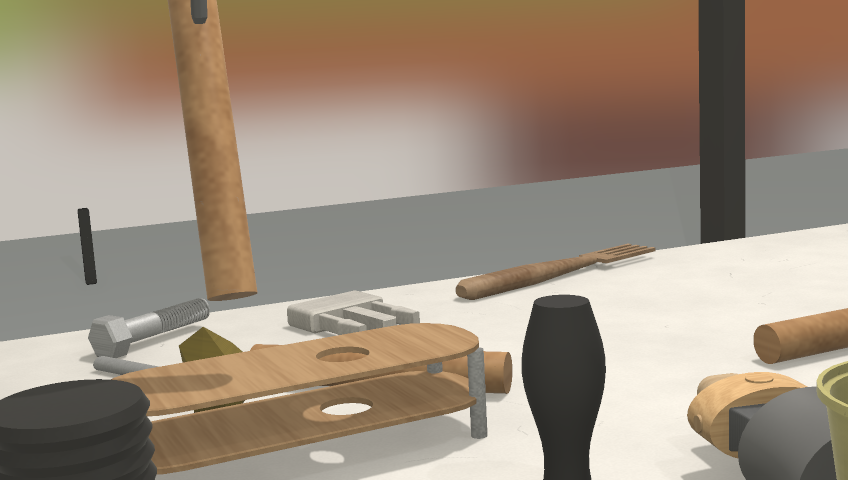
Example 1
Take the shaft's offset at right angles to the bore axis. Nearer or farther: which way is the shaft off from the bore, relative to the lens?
Nearer

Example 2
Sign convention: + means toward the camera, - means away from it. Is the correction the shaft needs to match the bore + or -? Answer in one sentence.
The correction is -.

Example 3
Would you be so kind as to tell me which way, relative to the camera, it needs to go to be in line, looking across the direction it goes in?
Away from the camera

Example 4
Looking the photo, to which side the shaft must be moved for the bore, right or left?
Right

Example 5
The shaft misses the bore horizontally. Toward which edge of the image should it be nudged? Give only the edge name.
right

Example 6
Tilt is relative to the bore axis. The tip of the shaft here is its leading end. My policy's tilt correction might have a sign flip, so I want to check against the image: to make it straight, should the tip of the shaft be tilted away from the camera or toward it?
The tip should be tilted away from the camera.

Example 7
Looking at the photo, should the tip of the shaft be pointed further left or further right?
It should be pointed further left.

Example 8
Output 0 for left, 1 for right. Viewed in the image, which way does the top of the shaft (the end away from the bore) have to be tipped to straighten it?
1

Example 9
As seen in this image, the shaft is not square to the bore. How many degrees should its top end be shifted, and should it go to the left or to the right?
4 degrees, to the right
